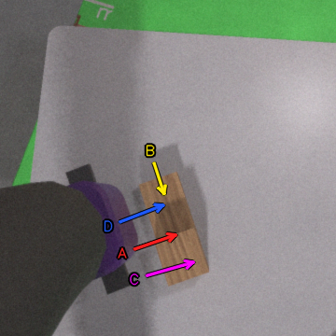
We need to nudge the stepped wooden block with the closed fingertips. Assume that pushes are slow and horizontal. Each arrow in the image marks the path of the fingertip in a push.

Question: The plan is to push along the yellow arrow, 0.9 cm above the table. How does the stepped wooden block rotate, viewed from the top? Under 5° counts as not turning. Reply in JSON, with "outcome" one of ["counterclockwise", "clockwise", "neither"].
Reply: {"outcome": "neither"}
